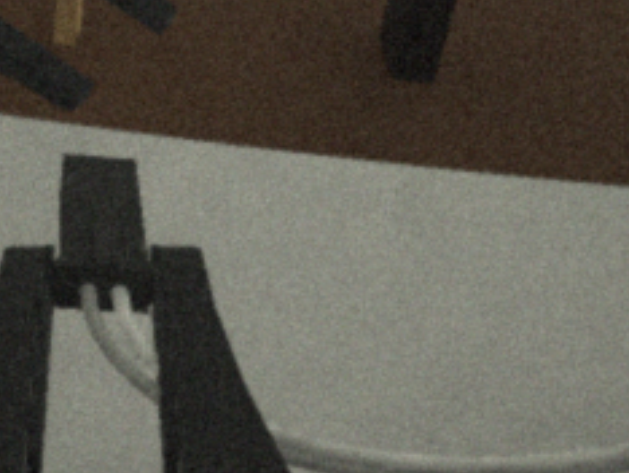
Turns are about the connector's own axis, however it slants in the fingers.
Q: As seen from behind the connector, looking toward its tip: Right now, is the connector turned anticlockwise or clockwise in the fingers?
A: clockwise
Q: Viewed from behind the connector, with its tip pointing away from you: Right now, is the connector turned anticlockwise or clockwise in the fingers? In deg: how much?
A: 6° clockwise
